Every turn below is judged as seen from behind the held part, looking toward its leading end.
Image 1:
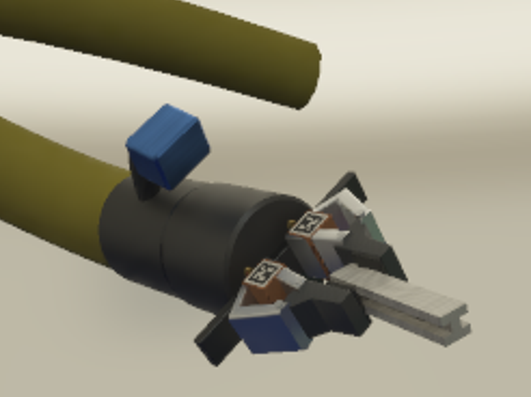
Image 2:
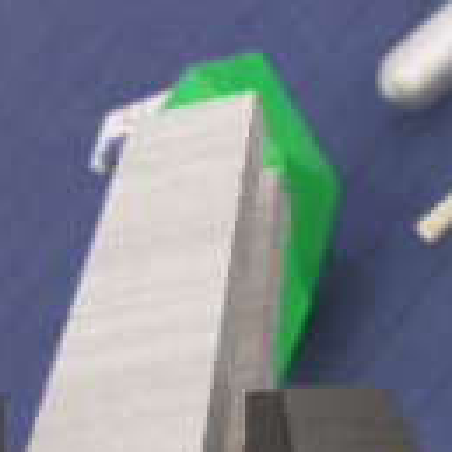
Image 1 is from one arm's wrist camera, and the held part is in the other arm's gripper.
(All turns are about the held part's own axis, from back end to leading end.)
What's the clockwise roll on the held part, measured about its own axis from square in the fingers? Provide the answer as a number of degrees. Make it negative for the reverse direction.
-18
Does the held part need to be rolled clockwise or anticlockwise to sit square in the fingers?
Clockwise
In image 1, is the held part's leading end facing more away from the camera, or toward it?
Toward
